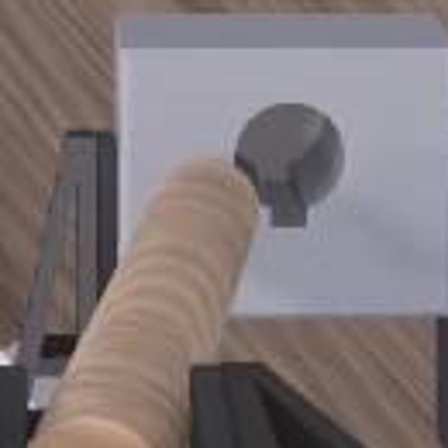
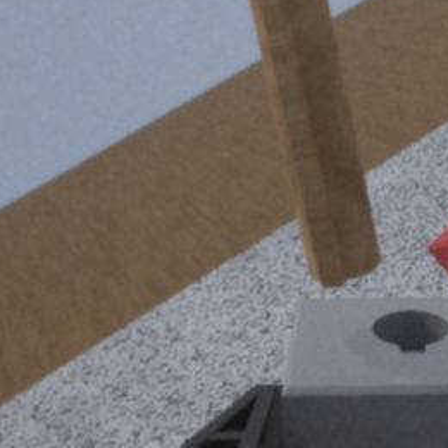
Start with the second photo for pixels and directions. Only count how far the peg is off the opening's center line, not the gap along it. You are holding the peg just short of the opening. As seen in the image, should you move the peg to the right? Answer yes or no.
Yes
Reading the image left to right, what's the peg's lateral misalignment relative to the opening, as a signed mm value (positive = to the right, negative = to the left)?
-8.0 mm
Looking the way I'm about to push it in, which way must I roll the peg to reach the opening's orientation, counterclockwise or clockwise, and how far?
Counterclockwise, 14.7°.
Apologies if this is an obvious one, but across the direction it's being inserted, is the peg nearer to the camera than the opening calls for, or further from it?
nearer
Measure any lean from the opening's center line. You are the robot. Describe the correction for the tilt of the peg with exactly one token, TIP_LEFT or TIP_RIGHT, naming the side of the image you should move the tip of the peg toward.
TIP_LEFT
